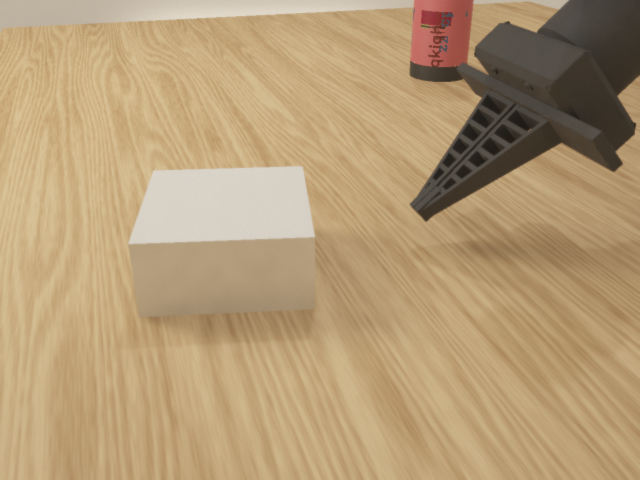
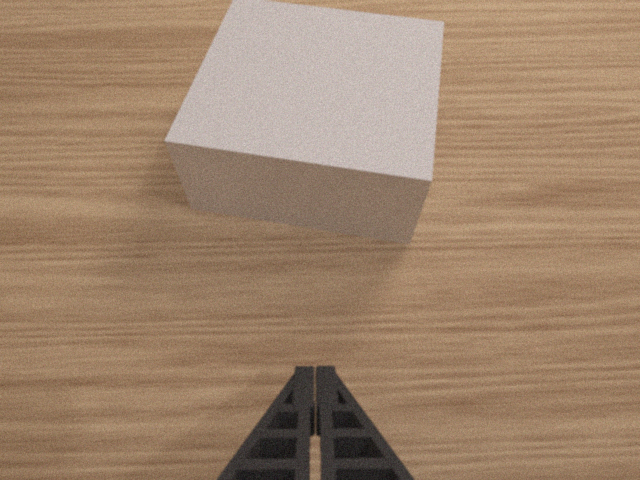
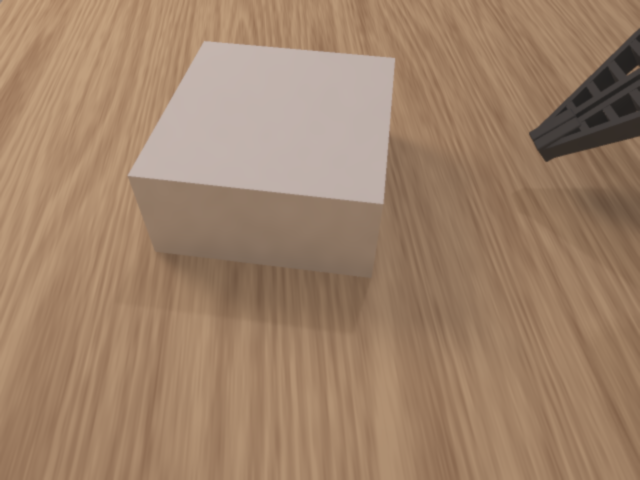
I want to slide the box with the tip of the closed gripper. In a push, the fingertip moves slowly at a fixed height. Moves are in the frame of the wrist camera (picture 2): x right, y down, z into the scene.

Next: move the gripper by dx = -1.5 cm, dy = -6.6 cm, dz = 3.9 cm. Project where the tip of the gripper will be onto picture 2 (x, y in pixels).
(274, 165)

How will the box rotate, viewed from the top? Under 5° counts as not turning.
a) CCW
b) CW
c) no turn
b

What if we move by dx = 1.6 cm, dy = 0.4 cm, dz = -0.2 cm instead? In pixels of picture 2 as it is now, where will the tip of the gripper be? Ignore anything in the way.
(372, 396)
